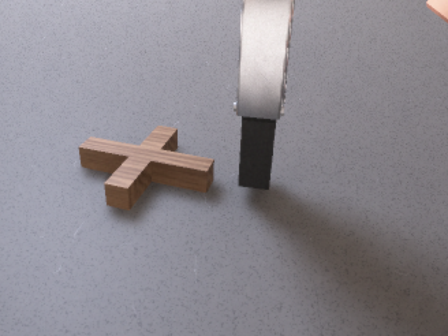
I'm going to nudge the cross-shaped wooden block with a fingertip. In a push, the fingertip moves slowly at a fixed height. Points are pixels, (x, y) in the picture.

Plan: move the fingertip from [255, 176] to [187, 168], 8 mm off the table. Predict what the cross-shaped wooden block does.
It slides along with almost no turn.
